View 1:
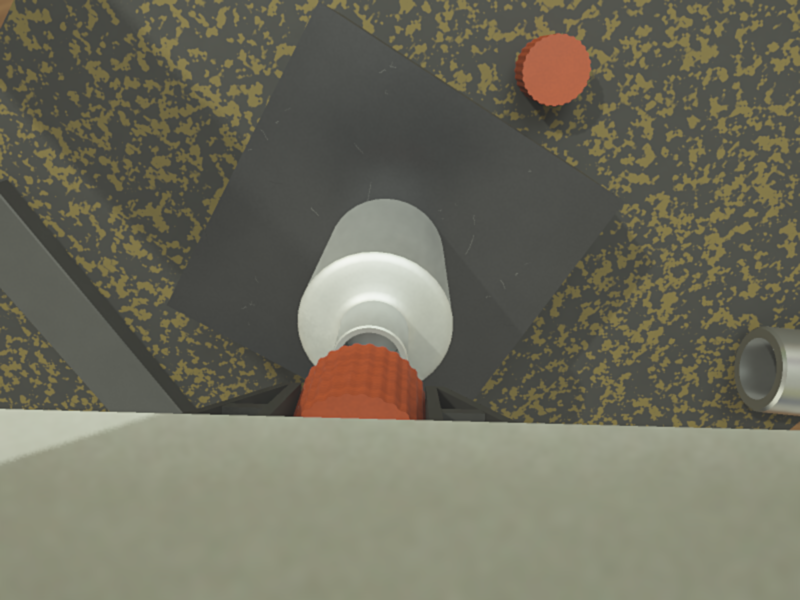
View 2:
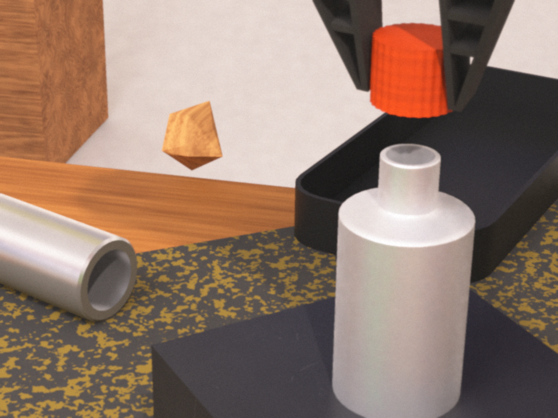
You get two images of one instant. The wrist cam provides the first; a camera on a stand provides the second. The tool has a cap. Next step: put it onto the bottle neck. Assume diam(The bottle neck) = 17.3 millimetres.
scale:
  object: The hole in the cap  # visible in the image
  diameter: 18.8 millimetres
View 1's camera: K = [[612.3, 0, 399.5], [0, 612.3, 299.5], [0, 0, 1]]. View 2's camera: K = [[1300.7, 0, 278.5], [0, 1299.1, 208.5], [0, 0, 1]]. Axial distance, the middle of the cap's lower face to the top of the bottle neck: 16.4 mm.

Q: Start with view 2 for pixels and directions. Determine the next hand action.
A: It's lined up and straight, so slide it straight on.
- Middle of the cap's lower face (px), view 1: (364, 398)
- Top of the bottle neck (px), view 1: (369, 360)
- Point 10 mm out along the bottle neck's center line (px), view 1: (366, 382)
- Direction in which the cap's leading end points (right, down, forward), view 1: [0.02, -0.37, 0.93]
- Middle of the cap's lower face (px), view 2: (413, 101)
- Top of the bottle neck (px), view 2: (410, 155)
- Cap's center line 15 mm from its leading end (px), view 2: (416, 50)
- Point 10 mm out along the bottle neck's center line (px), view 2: (412, 122)
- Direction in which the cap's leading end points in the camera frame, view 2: [-0.01, 0.90, 0.43]
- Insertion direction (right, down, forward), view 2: [-0.01, 0.90, 0.43]
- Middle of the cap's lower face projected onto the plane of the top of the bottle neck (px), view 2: (410, 155)
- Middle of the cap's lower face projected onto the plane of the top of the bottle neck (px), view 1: (369, 360)
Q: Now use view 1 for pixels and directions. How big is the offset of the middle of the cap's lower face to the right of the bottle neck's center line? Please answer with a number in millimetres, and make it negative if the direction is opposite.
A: 0.0
